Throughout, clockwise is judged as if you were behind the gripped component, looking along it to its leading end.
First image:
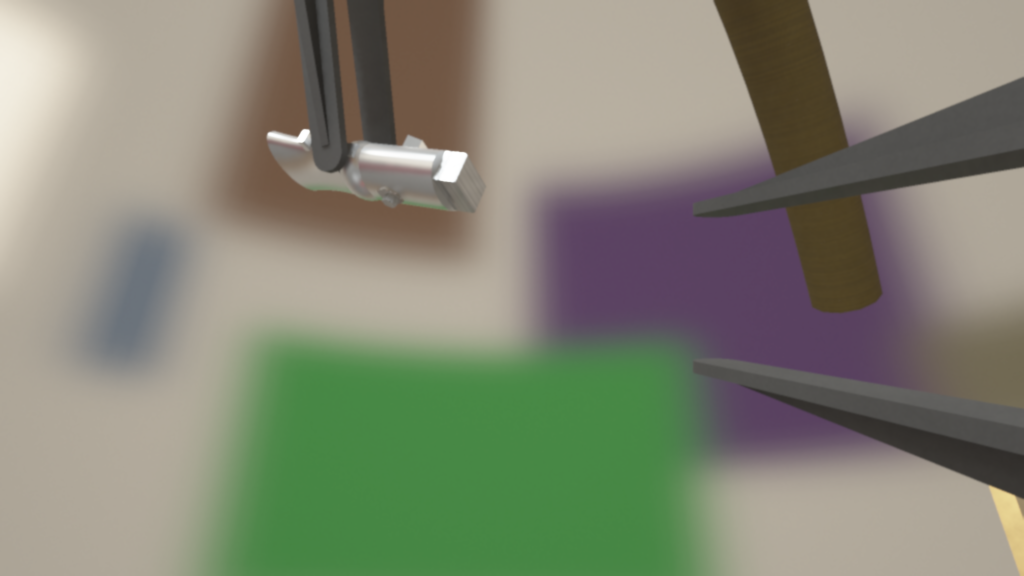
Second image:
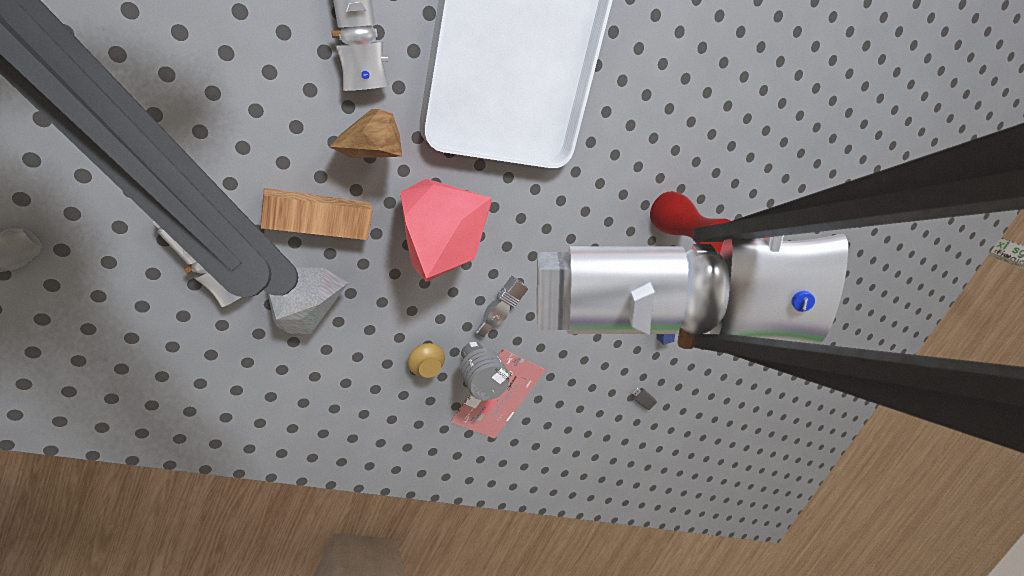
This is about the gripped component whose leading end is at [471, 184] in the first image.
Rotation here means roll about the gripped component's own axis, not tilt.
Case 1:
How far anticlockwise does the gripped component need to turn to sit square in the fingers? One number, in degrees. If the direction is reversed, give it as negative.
-27
